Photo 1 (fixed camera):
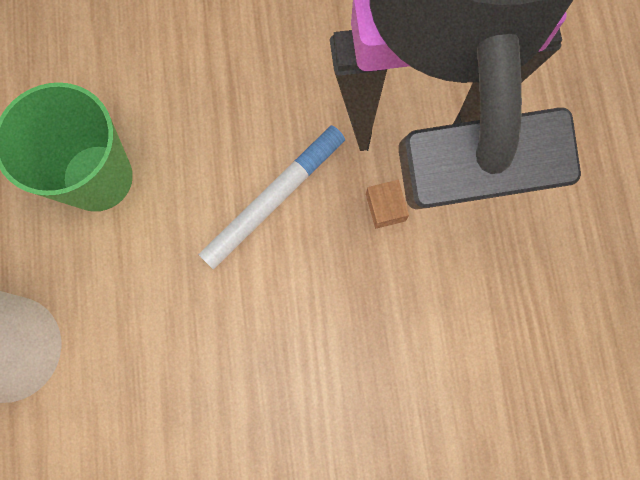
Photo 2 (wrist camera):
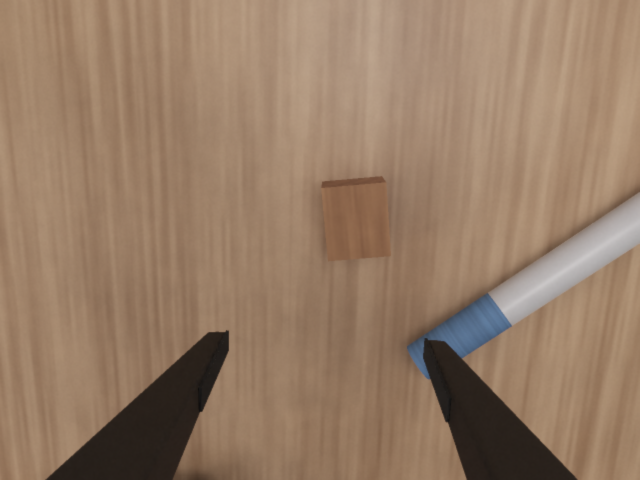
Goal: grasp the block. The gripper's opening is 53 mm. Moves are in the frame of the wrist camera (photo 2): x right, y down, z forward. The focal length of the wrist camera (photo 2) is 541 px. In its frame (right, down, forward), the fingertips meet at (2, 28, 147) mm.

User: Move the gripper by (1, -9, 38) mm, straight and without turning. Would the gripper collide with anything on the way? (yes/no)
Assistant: no

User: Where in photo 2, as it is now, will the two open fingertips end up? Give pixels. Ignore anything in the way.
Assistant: (250, 292) and (405, 298)

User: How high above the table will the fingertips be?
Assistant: 41 mm

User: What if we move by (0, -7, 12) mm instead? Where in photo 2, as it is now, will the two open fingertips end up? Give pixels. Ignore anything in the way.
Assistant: (235, 309) and (415, 315)

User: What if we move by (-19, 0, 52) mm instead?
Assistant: (200, 314) and (343, 319)
